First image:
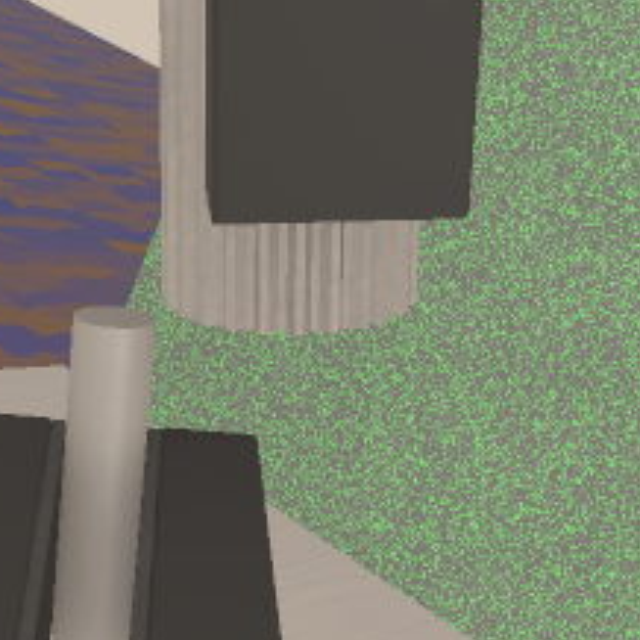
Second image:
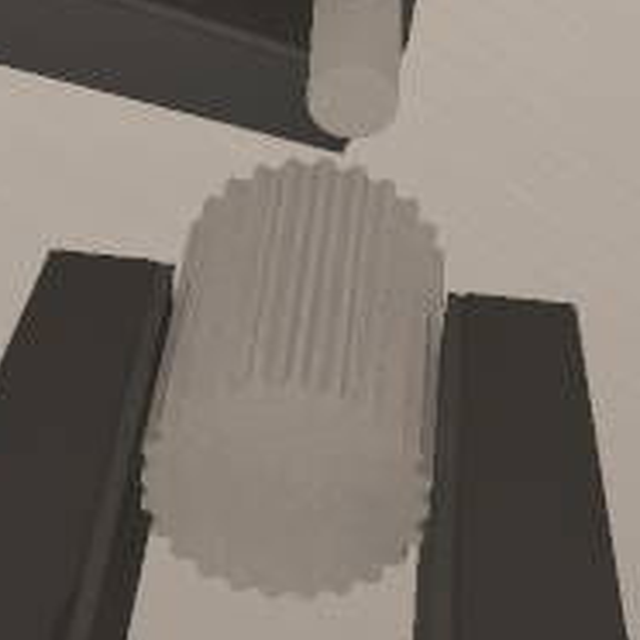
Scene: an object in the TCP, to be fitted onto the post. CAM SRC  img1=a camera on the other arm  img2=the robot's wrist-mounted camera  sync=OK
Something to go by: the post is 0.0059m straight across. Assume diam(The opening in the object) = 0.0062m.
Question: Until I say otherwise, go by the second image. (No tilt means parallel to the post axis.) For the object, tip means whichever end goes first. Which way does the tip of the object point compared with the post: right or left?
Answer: Right

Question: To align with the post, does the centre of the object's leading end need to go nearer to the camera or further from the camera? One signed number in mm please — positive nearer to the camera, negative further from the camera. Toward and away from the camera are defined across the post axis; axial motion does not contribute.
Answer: +11.8

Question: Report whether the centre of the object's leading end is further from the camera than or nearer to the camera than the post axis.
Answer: further

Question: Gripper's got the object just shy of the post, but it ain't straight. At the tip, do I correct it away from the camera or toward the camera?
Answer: Toward

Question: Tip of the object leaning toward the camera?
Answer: No

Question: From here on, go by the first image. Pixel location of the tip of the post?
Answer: (115,317)

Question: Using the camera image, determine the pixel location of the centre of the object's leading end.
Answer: (288,295)

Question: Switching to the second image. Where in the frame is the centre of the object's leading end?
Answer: (314,266)

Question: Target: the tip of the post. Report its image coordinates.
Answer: (353,102)

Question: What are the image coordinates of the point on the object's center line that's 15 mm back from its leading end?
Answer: (294,409)

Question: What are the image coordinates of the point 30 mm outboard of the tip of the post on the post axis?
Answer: (339,440)

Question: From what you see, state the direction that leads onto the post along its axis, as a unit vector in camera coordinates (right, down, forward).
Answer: [0.07, -0.67, 0.74]

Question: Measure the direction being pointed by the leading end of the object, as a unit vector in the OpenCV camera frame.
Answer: [0.11, -0.60, 0.80]

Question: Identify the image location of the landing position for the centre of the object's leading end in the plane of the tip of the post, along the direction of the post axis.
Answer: (316,238)

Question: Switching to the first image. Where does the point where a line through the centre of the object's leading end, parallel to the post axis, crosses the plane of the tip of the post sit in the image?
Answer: (284,334)
